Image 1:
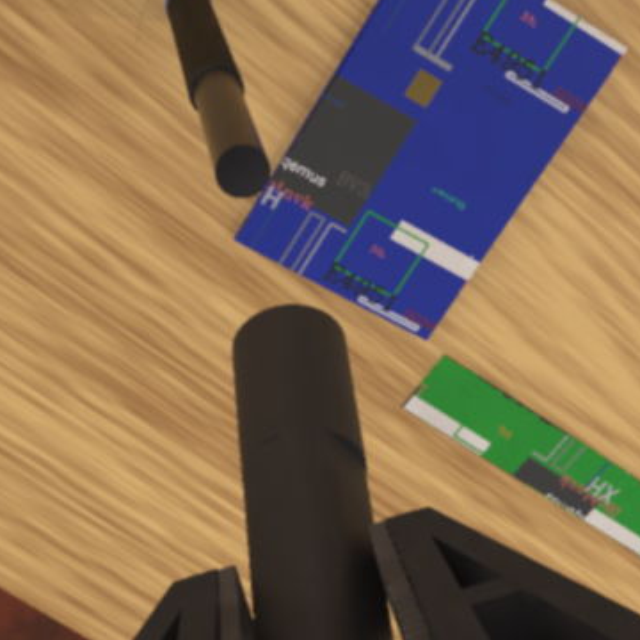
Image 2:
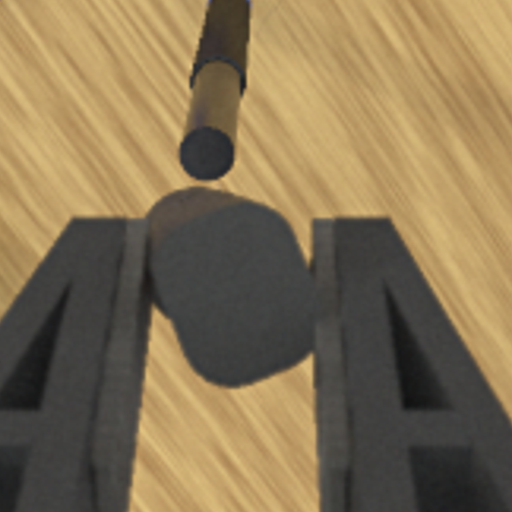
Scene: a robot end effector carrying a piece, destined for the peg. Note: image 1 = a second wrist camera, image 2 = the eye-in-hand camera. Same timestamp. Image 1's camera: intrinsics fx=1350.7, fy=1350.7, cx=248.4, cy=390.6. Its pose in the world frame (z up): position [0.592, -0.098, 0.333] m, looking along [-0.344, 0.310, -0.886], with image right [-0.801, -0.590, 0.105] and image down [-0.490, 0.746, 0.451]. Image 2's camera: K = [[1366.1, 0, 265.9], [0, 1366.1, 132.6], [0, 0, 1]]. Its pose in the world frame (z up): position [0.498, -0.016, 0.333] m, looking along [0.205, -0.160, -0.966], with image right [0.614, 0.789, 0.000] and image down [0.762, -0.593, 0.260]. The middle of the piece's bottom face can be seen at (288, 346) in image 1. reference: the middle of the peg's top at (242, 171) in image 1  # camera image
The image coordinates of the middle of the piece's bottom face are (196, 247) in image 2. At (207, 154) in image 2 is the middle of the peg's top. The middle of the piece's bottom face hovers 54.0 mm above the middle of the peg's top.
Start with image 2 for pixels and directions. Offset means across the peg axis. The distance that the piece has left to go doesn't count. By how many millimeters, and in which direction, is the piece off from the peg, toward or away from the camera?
4.6 mm toward the camera
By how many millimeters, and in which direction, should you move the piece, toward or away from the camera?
4.6 mm away from the camera
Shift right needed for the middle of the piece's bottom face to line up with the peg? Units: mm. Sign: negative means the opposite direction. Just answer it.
-0.5
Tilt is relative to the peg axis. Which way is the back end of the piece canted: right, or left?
It's canted right.
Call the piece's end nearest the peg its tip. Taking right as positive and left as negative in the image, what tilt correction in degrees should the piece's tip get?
4°
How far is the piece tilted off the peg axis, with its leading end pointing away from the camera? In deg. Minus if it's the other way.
17
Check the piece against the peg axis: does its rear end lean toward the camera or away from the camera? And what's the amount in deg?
Toward, 17 degrees
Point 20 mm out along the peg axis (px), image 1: (257, 215)
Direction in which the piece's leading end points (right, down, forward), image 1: [-0.06, -0.69, 0.72]
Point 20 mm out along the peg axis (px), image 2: (201, 194)
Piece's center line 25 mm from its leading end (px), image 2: (214, 266)
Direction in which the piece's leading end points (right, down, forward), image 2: [-0.12, 0.01, 0.99]
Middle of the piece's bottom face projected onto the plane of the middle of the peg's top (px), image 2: (214, 126)
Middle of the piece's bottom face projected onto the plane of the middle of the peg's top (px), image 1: (243, 200)
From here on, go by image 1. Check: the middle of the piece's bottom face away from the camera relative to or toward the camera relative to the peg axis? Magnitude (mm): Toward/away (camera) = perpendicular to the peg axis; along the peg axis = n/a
Away, 4.4 mm
